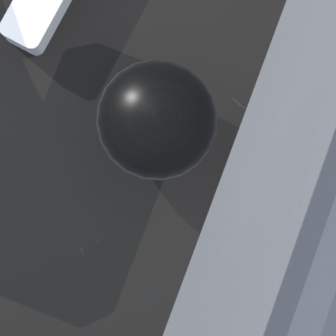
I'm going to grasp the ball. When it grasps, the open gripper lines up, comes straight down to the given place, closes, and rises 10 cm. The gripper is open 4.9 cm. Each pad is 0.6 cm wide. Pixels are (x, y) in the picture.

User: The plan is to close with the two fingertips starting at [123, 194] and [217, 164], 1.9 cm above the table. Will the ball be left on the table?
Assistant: Yes
